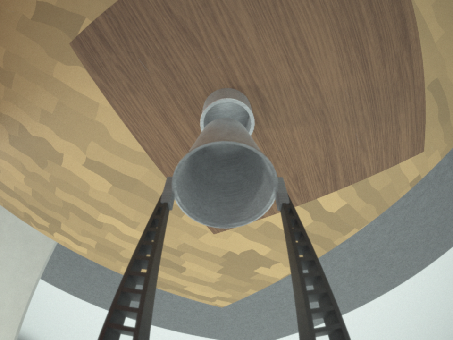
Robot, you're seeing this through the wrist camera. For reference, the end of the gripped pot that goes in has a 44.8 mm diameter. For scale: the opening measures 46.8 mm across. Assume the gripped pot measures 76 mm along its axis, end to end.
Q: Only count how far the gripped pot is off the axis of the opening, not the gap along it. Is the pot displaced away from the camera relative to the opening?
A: Yes

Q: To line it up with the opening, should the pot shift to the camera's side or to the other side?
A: the camera's side

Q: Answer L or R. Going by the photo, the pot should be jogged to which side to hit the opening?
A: R

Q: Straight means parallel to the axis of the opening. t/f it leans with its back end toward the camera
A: true

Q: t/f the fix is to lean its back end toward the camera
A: false
